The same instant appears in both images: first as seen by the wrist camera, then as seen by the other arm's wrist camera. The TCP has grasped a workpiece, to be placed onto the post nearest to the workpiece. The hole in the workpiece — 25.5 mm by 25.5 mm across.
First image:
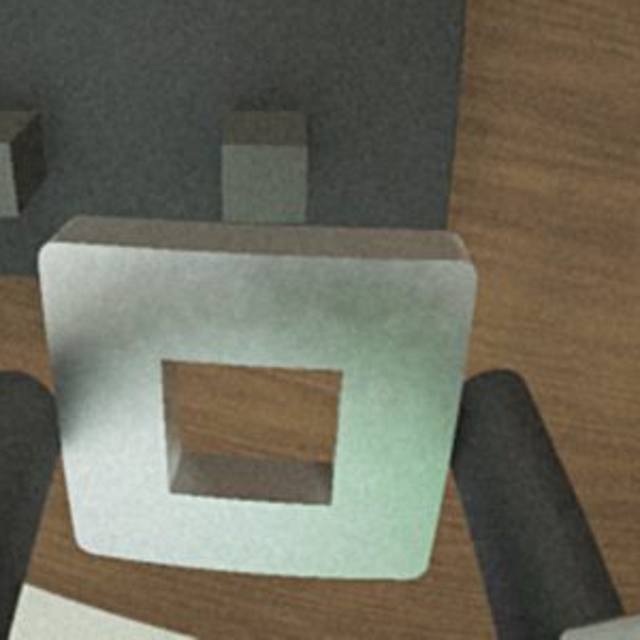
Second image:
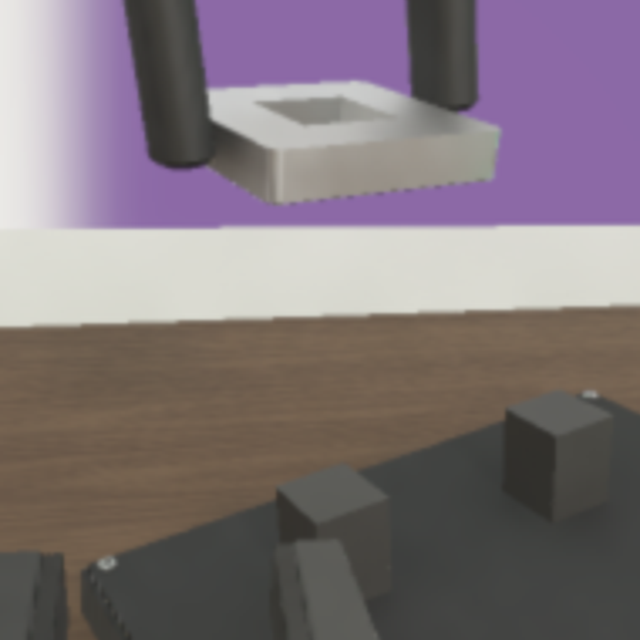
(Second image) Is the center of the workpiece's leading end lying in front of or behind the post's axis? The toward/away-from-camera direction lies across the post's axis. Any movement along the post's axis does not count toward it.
in front
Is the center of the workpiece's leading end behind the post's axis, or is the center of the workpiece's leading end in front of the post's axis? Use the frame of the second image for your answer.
in front
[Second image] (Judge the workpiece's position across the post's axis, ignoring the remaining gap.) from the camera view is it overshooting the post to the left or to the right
to the right
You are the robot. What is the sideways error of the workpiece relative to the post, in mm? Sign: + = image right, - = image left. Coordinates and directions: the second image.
+2.0 mm
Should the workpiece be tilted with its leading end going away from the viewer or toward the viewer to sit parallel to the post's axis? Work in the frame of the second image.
toward
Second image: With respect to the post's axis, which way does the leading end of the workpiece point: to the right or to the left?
left
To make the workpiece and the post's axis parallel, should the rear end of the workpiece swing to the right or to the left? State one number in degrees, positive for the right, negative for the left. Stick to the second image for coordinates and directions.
-7
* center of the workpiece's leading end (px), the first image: (257, 396)
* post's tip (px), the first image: (264, 185)
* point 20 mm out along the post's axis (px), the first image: (263, 216)
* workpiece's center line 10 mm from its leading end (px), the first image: (251, 432)
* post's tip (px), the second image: (331, 491)
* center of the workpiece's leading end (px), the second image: (320, 158)
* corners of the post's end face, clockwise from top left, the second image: (275, 486), (344, 462), (389, 497), (316, 524)
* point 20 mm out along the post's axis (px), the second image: (327, 428)
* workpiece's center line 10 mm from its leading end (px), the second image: (323, 116)
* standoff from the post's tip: 94.7 mm
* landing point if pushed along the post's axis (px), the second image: (338, 497)
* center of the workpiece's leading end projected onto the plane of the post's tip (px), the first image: (263, 172)
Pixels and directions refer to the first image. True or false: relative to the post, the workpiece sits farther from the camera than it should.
False
